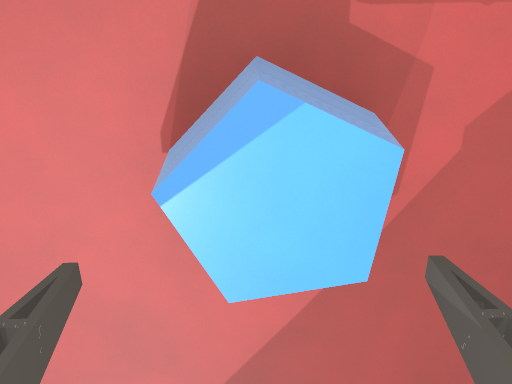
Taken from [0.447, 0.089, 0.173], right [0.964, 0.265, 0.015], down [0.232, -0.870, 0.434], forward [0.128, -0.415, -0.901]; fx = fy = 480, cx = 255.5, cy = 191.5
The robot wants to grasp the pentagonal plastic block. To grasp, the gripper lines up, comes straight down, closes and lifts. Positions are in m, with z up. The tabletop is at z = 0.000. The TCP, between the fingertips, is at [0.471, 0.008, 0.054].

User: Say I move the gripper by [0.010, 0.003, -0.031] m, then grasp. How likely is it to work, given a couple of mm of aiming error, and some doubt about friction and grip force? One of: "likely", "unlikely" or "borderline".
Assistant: likely
